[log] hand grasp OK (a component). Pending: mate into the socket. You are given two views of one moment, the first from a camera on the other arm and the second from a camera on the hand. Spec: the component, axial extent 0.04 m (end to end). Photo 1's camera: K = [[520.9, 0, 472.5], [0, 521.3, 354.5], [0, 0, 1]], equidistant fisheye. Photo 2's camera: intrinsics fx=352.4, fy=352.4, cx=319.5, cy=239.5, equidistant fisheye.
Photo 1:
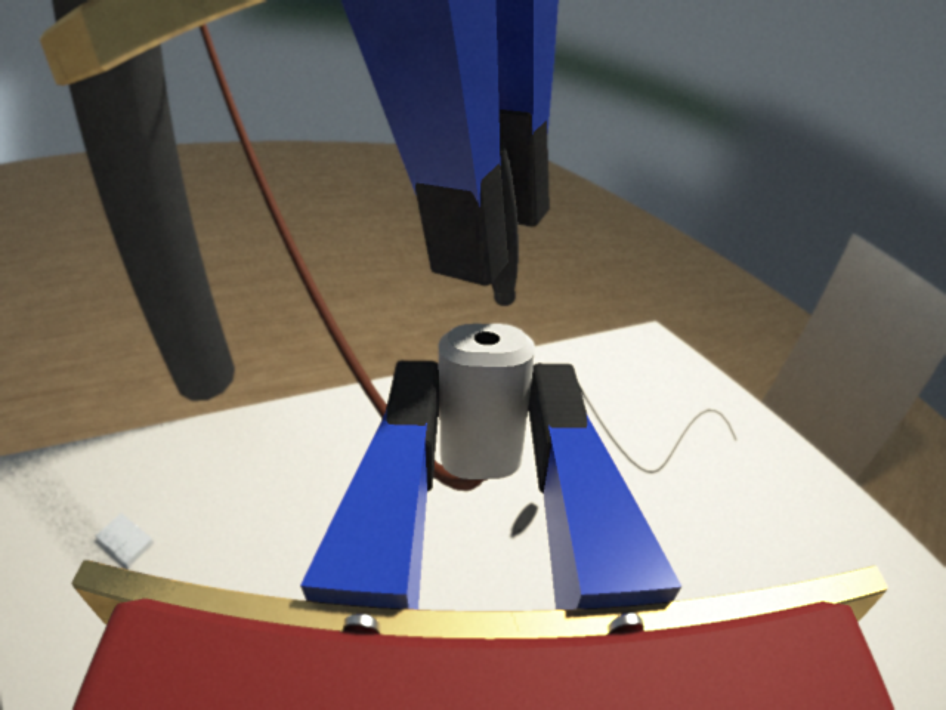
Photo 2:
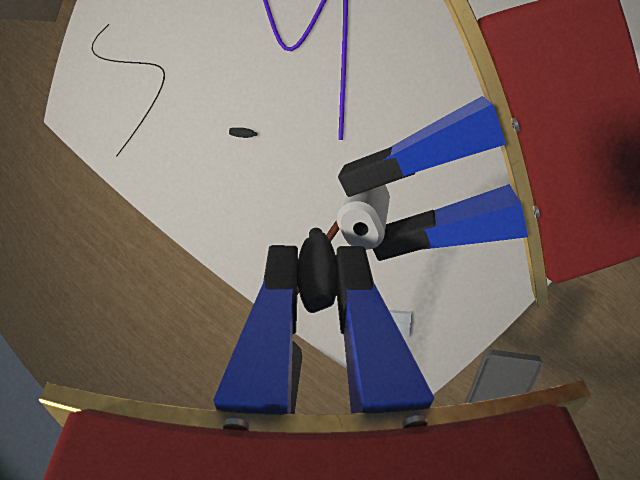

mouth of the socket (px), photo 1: [487, 338]
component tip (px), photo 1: [505, 300]
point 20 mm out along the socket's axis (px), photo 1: [490, 251]
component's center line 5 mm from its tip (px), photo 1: [503, 284]
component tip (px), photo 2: [315, 232]
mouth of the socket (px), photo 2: [360, 229]
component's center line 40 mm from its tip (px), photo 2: [318, 302]
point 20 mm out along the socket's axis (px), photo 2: [352, 258]
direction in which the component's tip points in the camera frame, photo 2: [-0.03, -0.53, 0.85]
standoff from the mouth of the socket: 0.8 mm
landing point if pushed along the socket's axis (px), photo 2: [316, 231]
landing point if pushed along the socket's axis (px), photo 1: [504, 303]
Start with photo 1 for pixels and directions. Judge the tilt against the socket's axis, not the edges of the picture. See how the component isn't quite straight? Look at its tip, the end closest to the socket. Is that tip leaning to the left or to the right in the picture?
Right
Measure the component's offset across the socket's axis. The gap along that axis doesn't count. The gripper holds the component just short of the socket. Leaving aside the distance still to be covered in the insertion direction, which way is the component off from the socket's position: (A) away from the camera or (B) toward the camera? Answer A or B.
A
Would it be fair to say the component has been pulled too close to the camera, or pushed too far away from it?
pushed
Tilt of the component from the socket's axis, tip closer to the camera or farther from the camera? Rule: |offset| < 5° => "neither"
farther
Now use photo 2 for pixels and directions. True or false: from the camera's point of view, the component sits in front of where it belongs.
False
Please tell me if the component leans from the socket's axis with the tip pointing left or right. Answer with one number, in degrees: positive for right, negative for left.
-15
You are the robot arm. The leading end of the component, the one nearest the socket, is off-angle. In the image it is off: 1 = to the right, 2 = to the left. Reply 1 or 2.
2
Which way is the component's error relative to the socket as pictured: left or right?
Left
